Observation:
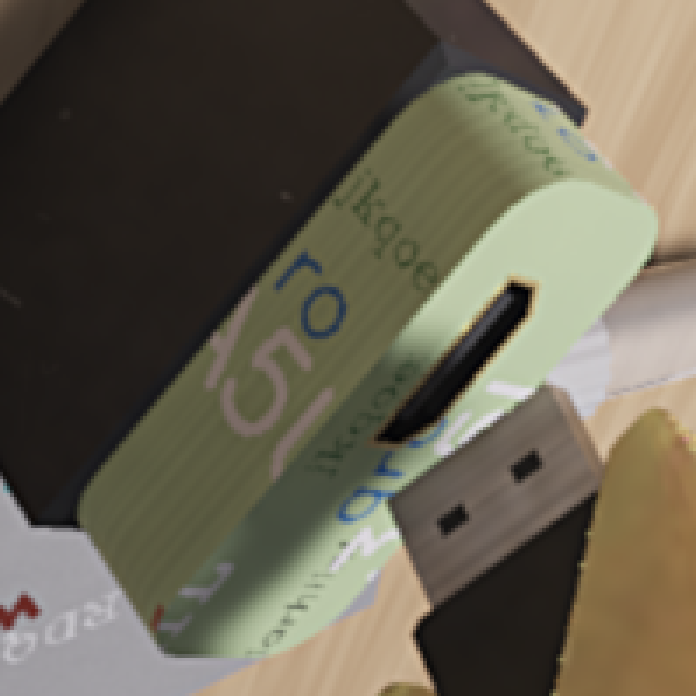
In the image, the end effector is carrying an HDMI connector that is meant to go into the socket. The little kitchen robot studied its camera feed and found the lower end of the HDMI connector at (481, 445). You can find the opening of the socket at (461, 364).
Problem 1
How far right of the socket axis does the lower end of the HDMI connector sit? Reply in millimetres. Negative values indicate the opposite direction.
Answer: -2
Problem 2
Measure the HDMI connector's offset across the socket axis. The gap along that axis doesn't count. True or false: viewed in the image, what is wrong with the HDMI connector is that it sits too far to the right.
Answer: False
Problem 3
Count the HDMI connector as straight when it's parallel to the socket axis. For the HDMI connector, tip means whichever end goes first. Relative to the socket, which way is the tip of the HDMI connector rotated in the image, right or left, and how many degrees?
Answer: Right, 12 degrees
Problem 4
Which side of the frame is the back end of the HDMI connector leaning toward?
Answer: Left
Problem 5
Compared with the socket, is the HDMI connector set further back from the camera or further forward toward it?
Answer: Further back
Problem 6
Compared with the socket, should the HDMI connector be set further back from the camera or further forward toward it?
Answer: Further forward
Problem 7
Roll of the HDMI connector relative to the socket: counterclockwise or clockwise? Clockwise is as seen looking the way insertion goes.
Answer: Clockwise
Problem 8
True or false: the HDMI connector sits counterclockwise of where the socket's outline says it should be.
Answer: False.
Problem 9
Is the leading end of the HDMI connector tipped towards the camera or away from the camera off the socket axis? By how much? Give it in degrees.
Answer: Towards, 1°
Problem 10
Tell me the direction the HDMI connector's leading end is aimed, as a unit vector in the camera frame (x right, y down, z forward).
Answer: [-0.45, -0.72, 0.52]
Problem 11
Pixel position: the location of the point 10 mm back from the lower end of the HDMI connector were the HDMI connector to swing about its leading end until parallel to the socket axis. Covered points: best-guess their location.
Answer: (567, 554)
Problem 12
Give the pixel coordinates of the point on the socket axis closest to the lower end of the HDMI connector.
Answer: (496, 408)
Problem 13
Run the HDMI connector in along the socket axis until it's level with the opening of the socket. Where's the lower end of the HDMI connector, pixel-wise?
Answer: (447, 402)
